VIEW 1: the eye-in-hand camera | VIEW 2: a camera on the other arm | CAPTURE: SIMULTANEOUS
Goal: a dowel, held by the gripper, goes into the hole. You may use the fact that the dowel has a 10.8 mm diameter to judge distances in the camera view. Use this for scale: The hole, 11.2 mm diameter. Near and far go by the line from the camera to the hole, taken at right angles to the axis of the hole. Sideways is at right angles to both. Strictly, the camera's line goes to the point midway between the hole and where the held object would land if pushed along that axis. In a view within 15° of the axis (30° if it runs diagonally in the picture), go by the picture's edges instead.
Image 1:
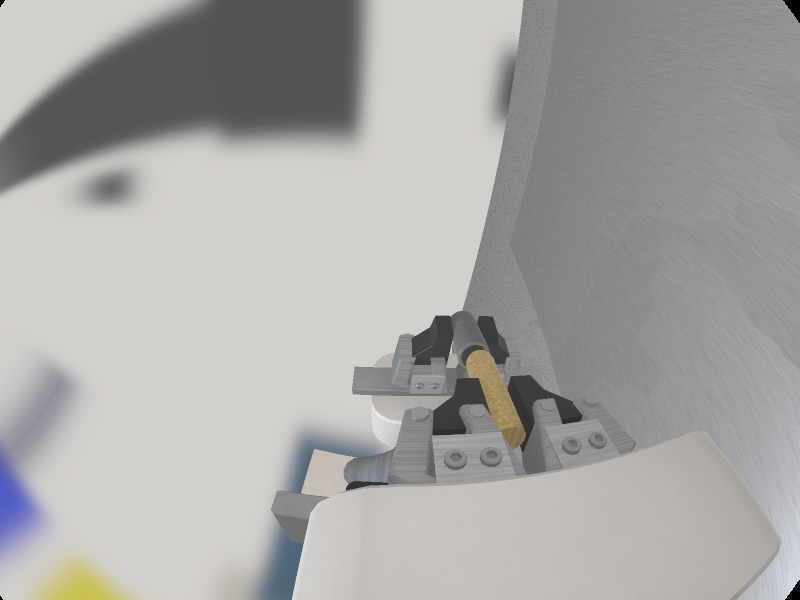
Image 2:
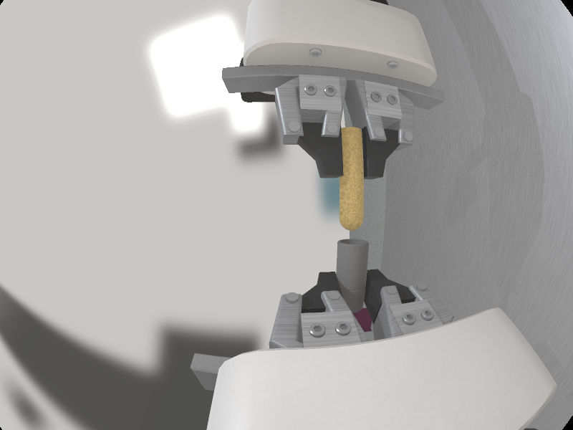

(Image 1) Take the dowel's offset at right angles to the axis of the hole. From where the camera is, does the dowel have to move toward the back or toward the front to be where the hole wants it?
back
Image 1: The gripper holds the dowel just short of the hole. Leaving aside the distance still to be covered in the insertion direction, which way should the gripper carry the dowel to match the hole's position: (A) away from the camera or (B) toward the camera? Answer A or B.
A
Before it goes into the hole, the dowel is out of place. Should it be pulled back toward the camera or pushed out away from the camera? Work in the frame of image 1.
Pushed out
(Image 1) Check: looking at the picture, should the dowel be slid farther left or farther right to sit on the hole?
Farther left
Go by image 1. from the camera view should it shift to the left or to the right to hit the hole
to the left
